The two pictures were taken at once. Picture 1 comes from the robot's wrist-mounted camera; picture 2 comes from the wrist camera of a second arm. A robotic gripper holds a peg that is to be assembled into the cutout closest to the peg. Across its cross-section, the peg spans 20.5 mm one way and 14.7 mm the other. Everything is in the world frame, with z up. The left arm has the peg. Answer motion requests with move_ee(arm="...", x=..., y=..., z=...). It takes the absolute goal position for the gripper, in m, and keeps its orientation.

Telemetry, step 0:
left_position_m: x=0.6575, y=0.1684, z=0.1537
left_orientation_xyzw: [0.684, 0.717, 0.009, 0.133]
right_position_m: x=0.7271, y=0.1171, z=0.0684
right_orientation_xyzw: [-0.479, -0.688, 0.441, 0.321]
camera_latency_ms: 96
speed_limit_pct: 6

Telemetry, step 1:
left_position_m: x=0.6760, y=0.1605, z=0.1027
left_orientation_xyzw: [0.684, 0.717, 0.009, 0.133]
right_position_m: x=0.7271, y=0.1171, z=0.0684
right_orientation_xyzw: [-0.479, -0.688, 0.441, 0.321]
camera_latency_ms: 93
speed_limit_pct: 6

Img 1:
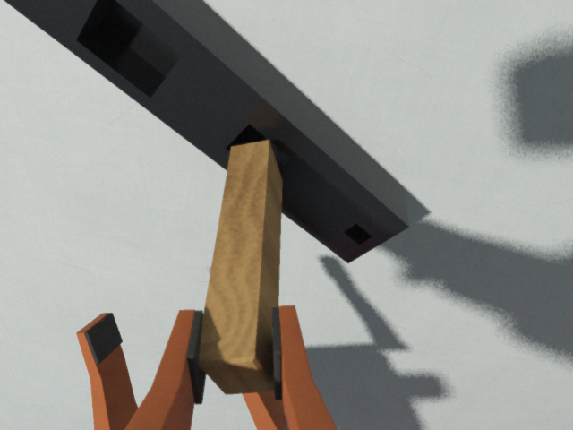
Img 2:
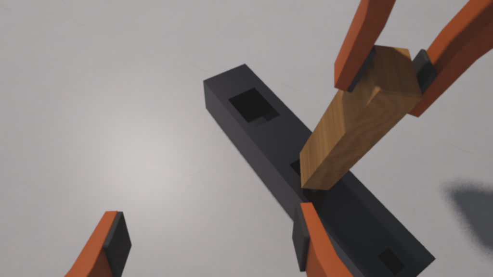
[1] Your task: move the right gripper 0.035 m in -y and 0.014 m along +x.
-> move_ee(arm="right", x=0.7411, y=0.0821, z=0.0684)
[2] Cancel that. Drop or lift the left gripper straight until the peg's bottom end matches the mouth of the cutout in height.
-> move_ee(arm="left", x=0.6760, y=0.1605, z=0.0991)
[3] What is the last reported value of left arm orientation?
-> [0.684, 0.717, 0.009, 0.133]
